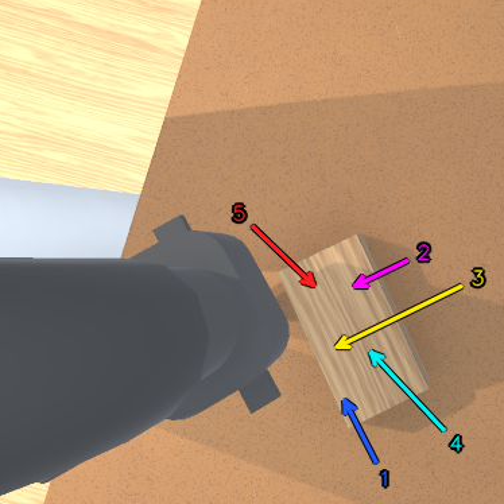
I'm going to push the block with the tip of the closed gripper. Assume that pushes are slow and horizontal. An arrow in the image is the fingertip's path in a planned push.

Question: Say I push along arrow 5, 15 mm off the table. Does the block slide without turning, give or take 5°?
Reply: Yes.
